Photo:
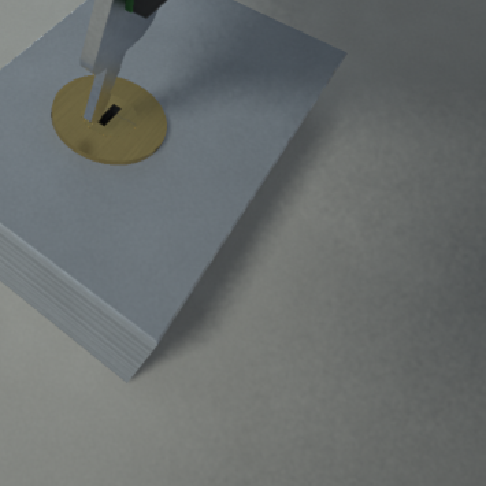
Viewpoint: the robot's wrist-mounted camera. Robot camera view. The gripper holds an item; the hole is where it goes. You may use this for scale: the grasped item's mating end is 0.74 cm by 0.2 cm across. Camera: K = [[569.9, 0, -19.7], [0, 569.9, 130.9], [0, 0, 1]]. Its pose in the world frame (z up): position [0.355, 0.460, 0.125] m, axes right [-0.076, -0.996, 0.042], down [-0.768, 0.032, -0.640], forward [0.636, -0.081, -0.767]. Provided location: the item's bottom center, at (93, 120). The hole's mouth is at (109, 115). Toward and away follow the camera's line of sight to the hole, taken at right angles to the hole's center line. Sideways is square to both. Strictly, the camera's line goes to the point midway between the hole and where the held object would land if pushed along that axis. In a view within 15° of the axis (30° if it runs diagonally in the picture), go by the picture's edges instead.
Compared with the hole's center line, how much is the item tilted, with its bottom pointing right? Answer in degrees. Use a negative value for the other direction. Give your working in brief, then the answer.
Bottom at (93, 120)
20 mm back along its center line: (114, 52)
If it were straight, that would be at (113, 53)
The difference has a component of 1.2 px right
At about 5.14 px/mm, that's 1.2 / 5.14 = 0.2 mm
Its tail end leans asin(0.2 / 20) = 1° that way, so its bottom points left
=> -1
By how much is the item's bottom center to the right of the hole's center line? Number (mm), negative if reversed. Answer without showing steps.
-3.0
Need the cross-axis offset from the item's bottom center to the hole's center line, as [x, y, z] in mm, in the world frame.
[5.3, -5.8, 0.0]
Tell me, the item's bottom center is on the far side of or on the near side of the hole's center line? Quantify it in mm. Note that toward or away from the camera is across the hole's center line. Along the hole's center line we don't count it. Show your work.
Bottom at (93, 120), hole at (109, 115)
Gap along the axis ≈ 4.5 mm
Pushed straight in, it lands at (89, 132)
Its miss has a component of 22.6 px to the near side
Scale that way ≈ 3.15 px/mm
Offset = 22.6 / 3.15 = 7.2 mm
=> Near side, 7.2 mm
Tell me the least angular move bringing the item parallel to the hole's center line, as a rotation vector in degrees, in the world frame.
[-1, -1, 0]
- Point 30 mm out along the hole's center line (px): (141, 14)
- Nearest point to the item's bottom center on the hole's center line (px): (113, 102)
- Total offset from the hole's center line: 7.8 mm
